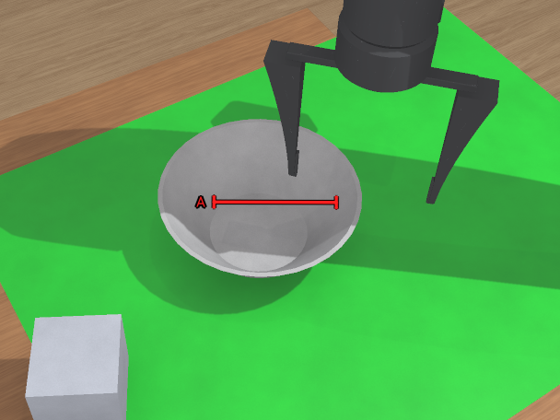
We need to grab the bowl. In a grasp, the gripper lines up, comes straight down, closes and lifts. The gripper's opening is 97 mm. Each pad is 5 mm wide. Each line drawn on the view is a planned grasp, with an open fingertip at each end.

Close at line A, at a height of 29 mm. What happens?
A finger hits the bowl on the way in.
